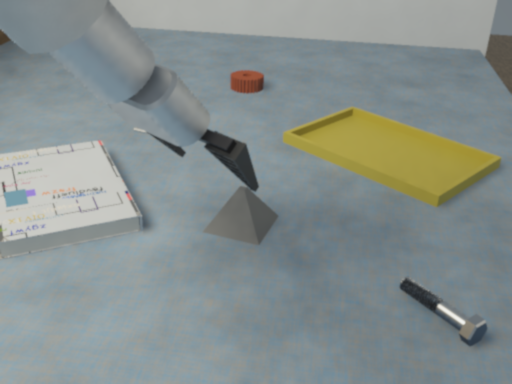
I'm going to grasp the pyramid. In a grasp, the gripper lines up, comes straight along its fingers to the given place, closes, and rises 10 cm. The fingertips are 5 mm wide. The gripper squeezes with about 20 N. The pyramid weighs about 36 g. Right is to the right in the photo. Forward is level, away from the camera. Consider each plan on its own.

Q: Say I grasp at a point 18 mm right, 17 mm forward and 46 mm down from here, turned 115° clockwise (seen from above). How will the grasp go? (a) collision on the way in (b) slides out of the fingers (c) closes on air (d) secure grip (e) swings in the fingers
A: b

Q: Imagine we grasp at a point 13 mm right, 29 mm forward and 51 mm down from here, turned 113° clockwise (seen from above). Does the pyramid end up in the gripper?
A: No

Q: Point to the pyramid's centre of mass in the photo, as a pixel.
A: (241, 213)
